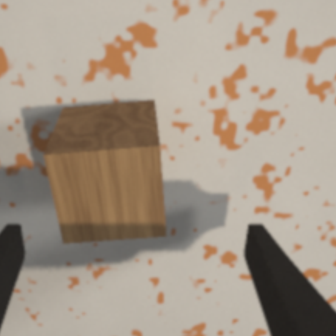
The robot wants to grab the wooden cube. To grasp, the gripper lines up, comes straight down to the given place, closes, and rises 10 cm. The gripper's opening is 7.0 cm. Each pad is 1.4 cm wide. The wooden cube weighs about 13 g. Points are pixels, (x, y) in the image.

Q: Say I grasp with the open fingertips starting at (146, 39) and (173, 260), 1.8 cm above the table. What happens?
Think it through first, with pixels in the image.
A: Way in: clear.
The fingers overlap it by 1.0 cm from their tips.
Width at the pads: 2.7 cm
Once gripped, the pads press on it head-on.
Weight: about 13 g
Center of mass: (111, 167), 1.2 cm horizontally from the middle of where it's gripped
The pads can hold that.
Answer: It's held firmly, and lifts cleanly.
